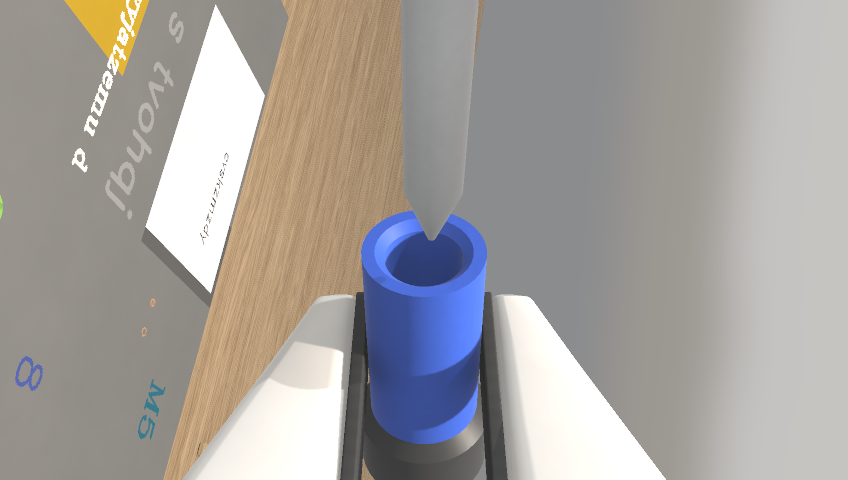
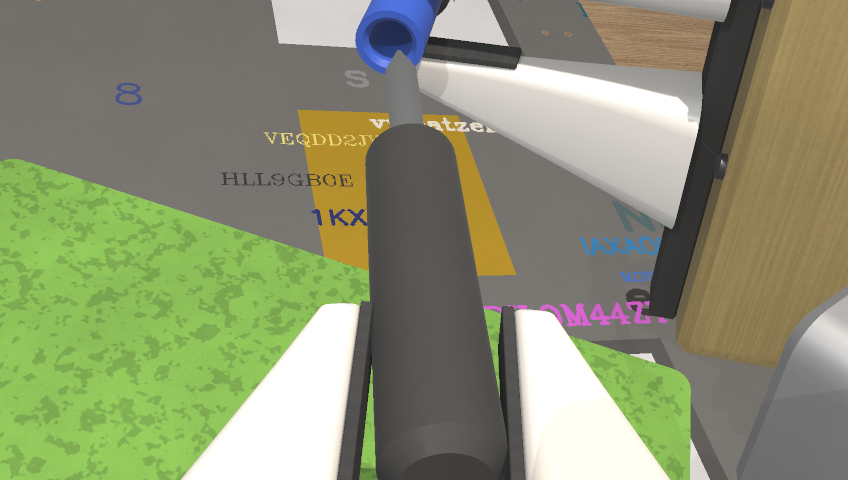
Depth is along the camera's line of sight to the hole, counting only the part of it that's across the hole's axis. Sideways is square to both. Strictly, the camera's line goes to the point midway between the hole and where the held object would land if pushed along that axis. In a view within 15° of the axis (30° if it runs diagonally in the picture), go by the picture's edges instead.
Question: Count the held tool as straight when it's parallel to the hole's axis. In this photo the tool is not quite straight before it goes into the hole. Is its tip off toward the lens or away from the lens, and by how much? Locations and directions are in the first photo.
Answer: Away from the lens, 13°
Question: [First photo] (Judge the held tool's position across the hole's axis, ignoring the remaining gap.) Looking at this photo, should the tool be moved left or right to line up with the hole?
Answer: It should be moved left.
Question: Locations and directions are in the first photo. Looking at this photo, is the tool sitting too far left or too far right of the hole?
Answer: It's sitting too far right.
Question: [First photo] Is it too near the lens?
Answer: Yes
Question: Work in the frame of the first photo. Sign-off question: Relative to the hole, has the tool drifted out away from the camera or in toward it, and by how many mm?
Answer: In toward the camera, 2.6 mm
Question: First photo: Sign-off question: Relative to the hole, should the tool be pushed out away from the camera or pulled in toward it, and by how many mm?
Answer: Out away from the camera, 2.6 mm
